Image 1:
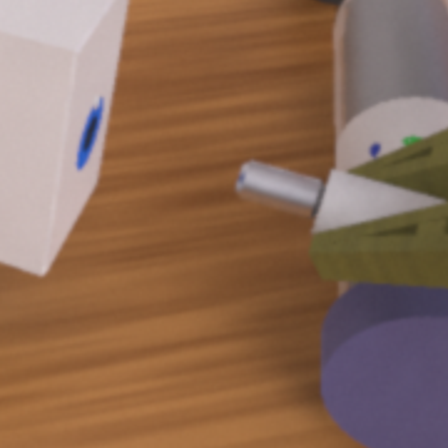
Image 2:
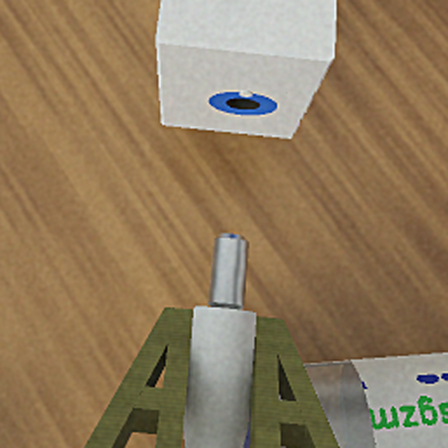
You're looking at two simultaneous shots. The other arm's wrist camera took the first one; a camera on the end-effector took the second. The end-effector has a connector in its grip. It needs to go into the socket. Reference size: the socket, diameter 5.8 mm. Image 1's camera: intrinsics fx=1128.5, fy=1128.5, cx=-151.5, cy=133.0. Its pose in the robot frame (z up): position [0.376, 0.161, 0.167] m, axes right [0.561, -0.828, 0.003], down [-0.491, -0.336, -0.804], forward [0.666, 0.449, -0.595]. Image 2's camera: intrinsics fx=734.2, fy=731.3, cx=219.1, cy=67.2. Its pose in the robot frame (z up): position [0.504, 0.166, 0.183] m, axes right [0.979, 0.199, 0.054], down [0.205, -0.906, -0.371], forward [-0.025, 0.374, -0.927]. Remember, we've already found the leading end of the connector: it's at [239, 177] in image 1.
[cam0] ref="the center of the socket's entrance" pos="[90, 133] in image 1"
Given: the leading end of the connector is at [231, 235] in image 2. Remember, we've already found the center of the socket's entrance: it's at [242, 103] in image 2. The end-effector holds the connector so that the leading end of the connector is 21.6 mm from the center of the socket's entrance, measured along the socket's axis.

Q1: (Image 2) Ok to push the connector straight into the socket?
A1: Yes. It's lined up and straight, so push it straight in.
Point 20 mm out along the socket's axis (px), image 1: [227, 174]
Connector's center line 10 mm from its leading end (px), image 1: [314, 199]
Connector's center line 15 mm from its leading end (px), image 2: [222, 339]
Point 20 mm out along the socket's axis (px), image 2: [232, 225]
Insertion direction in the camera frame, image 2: [0.09, -0.92, 0.37]
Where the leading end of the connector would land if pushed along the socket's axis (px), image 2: [243, 104]
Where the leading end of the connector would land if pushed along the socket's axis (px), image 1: [90, 133]
